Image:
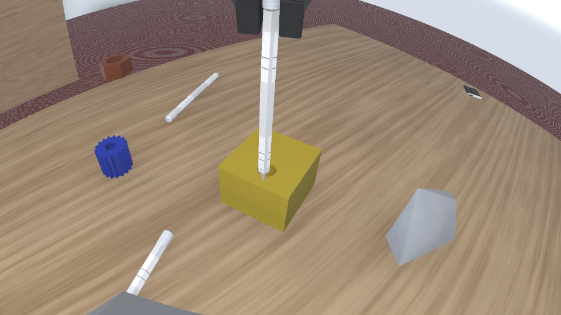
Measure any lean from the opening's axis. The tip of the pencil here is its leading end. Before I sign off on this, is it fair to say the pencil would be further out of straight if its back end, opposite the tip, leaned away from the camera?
No
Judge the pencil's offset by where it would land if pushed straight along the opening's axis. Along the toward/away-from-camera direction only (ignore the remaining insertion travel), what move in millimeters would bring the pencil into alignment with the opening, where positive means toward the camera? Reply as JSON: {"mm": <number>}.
{"mm": -10}
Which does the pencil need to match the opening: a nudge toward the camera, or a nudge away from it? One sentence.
It needs a nudge away from the camera.
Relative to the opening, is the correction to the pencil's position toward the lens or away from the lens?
Away from the lens
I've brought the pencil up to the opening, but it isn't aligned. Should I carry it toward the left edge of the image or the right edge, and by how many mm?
The right edge, 2 mm
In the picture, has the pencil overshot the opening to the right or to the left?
It has overshot to the left.
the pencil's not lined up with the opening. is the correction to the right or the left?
to the right
